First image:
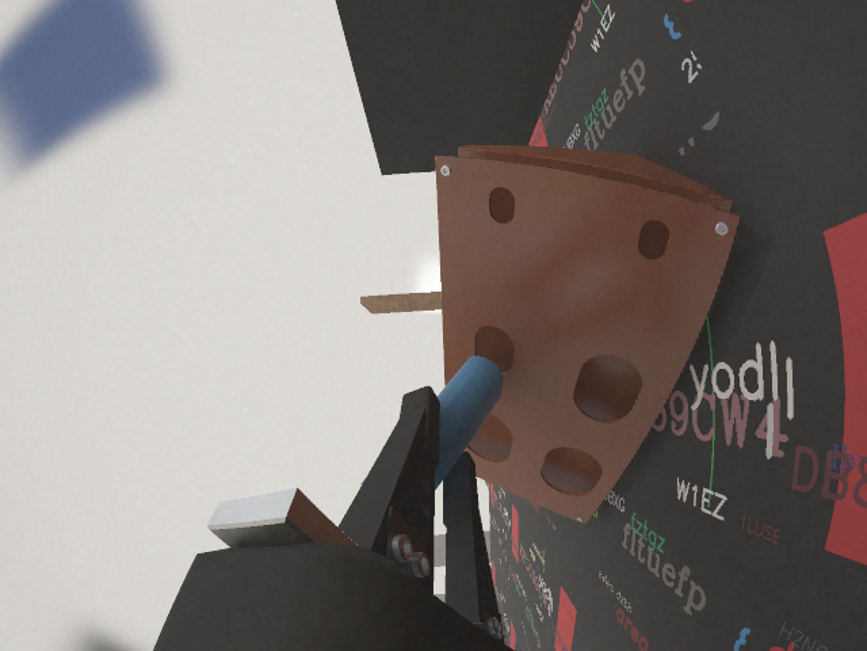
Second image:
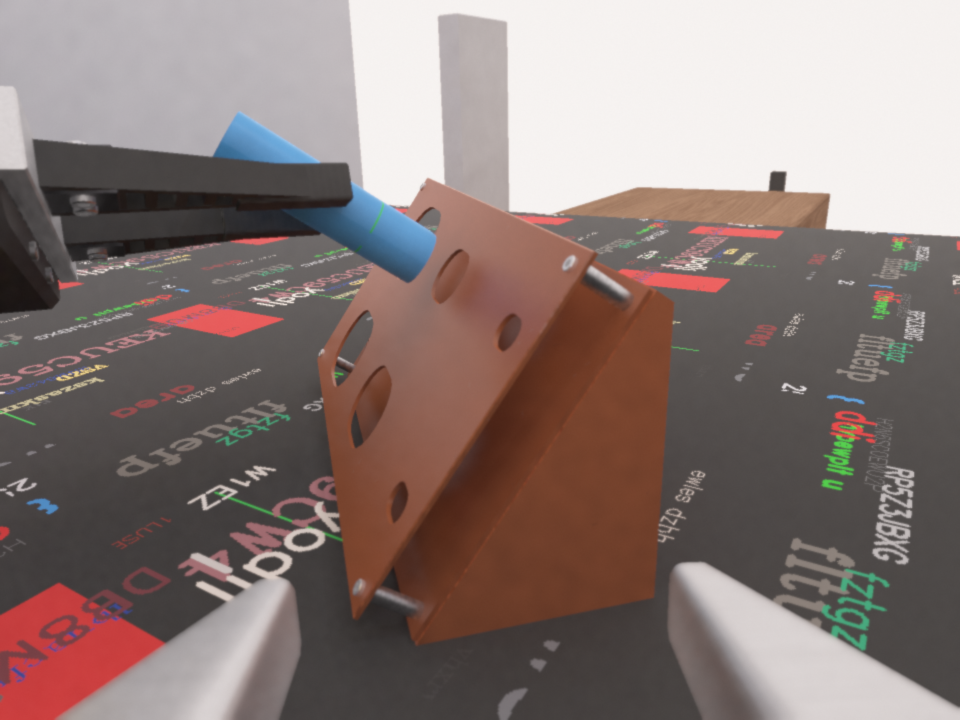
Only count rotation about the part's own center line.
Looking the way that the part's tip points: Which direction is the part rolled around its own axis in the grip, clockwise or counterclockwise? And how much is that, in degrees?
clockwise, 26 degrees

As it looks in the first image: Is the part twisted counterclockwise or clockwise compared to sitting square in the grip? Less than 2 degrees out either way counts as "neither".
clockwise

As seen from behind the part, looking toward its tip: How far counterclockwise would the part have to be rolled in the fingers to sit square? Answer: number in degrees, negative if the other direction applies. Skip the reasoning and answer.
26

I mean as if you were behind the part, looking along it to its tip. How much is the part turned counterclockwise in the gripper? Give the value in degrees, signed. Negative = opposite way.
-26
